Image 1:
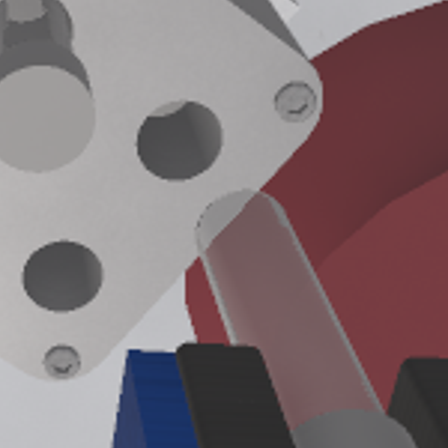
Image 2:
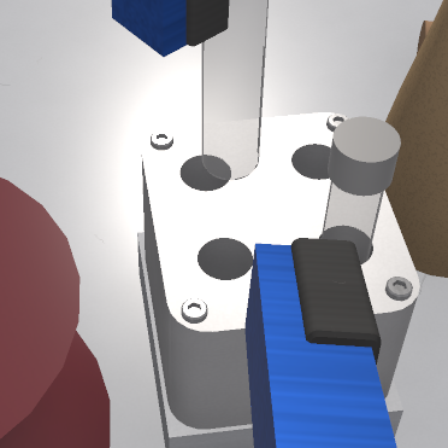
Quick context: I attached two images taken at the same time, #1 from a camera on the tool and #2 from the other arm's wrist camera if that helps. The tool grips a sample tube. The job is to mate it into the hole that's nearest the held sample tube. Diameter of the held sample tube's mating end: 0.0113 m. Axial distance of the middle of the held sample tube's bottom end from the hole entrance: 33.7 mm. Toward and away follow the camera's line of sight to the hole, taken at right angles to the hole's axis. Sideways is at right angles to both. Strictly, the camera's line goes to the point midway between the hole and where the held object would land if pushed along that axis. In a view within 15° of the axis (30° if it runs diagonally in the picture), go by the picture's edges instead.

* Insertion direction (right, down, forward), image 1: [0.04, -0.52, 0.85]
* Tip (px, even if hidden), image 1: [239, 228]
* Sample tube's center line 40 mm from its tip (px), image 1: [316, 410]
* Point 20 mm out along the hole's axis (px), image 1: [199, 198]
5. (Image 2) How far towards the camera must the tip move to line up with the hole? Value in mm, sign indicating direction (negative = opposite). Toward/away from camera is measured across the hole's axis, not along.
-3.5
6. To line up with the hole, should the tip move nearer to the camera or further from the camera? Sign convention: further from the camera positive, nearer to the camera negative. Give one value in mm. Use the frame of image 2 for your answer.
+3.5
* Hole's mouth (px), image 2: [225, 258]
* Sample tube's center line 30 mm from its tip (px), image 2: [234, 39]
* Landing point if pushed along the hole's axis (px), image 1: [199, 127]
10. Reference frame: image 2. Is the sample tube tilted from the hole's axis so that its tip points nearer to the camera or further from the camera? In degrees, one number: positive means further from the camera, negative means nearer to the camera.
0
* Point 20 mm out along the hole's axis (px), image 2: [229, 197]
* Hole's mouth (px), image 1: [179, 141]
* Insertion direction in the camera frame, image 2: [0.02, 0.65, 0.76]
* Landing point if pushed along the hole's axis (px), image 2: [223, 270]
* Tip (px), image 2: [230, 162]
